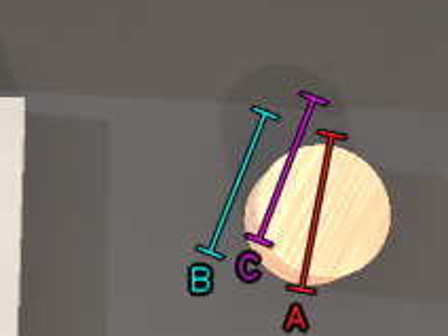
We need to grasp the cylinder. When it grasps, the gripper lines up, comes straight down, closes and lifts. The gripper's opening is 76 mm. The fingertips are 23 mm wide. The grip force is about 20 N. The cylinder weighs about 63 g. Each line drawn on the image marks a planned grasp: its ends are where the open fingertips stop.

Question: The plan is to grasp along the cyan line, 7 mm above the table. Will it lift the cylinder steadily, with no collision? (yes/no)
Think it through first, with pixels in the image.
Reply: Open fingertips: (209, 252) and (265, 113)
Way in: clear.
The fingers overlap it by 28 mm from their tips.
They only catch its edge, so the first finger pushes it aside.
Answer: no
